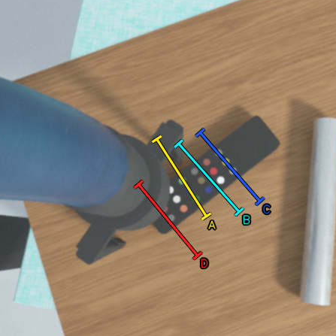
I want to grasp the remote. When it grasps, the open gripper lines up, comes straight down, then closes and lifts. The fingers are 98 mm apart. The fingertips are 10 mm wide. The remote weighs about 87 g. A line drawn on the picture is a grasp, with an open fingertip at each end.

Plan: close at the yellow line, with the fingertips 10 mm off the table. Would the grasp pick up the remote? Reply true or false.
true
